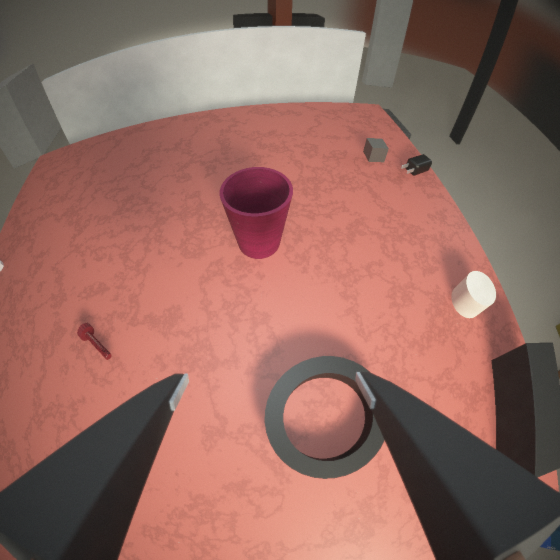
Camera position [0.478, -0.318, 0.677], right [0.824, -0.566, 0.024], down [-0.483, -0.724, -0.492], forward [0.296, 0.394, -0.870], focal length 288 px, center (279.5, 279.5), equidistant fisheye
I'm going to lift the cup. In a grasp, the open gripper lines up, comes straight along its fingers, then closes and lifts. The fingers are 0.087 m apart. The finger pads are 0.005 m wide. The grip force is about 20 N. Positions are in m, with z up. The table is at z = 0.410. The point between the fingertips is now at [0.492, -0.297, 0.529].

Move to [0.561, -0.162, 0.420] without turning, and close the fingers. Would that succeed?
No

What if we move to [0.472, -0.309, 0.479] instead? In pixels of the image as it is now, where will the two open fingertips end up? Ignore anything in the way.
[193, 419] and [322, 420]

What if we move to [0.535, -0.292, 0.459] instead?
[257, 359] and [367, 356]

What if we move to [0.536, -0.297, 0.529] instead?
[258, 335] and [409, 330]

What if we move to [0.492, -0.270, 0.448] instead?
[200, 367] and [307, 368]
